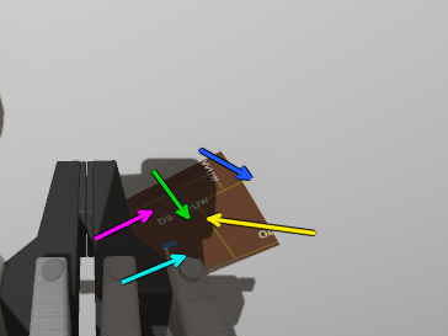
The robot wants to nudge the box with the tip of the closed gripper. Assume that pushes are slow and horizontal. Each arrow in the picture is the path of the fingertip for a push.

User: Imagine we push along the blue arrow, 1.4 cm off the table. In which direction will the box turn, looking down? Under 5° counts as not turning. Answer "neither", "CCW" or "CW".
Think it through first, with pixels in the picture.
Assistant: The push goes from [201, 150] to [249, 177].
In the picture, it goes mostly right.
The center of mass is at [191, 224].
The push's line passes above the center of mass.
Pushing right, above the center of mass, turns it clockwise.
Answer: CW
